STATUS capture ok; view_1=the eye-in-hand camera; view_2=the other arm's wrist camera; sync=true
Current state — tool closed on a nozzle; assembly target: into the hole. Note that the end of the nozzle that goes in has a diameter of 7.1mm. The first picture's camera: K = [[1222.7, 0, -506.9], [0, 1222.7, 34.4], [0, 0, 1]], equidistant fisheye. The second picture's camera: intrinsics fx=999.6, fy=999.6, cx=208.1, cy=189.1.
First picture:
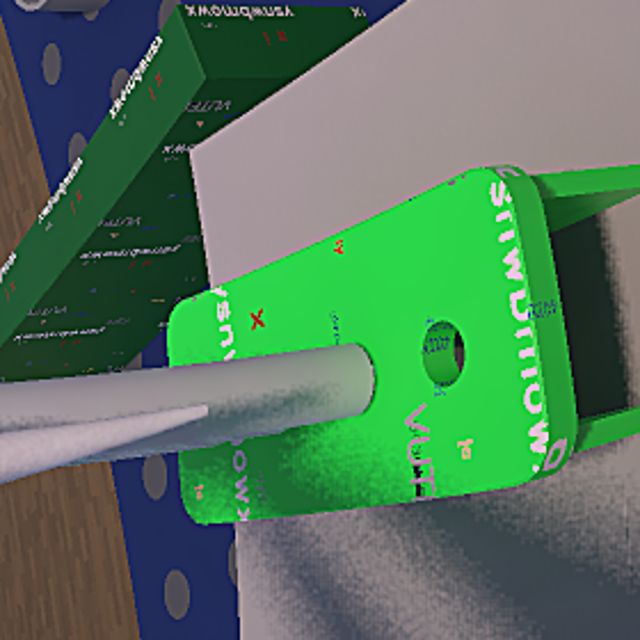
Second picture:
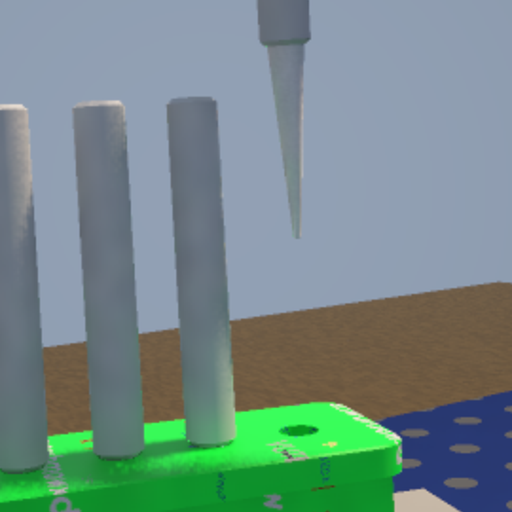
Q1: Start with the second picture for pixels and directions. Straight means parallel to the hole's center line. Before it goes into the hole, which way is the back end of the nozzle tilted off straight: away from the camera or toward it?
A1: The back end is tilted 6.1° toward the camera.
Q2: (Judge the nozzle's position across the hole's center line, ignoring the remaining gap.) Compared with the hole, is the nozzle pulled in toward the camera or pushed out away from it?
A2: Pulled in
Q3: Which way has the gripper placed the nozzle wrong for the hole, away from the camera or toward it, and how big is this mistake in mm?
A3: Toward the camera, 1.6 mm.
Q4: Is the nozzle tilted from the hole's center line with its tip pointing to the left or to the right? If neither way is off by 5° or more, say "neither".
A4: neither
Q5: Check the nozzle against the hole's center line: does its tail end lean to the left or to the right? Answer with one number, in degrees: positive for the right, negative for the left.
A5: -0.4
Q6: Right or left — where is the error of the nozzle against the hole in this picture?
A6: Right
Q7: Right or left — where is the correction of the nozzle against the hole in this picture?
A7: Left
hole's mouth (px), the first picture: [443, 353]
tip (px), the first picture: [204, 410]
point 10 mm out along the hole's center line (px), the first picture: [385, 364]
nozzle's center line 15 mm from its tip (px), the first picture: [83, 439]
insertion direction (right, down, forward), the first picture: [1.00, 0.00, 0.00]
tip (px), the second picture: [297, 238]
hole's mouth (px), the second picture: [298, 430]
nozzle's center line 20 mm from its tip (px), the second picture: [291, 136]
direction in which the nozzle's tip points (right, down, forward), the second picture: [0.07, 0.99, 0.13]
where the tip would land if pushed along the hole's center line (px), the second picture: [308, 432]
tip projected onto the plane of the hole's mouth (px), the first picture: [451, 369]
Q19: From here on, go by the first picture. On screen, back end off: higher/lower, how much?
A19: Lower, 5.8°
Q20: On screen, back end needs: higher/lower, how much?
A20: Higher, 5.8°
